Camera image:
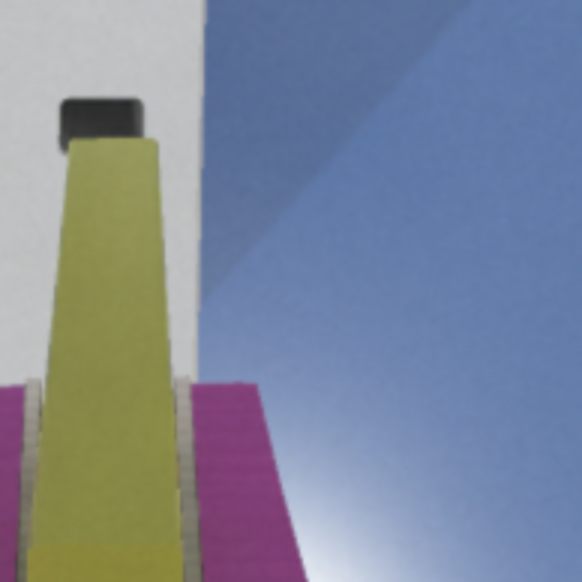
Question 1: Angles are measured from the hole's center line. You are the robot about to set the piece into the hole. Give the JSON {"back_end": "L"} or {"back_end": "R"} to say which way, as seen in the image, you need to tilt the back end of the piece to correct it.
{"back_end": "R"}
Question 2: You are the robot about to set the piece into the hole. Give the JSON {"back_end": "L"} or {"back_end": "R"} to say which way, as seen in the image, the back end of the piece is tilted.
{"back_end": "L"}
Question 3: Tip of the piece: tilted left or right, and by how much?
Right by 4°
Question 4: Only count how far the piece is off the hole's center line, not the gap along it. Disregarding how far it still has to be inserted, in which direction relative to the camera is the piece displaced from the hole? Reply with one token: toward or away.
toward
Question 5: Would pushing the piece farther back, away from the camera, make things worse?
No
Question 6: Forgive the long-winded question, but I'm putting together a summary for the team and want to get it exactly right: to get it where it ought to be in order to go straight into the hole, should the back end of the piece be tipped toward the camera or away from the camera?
Toward
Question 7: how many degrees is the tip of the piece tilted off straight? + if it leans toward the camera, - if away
+3°
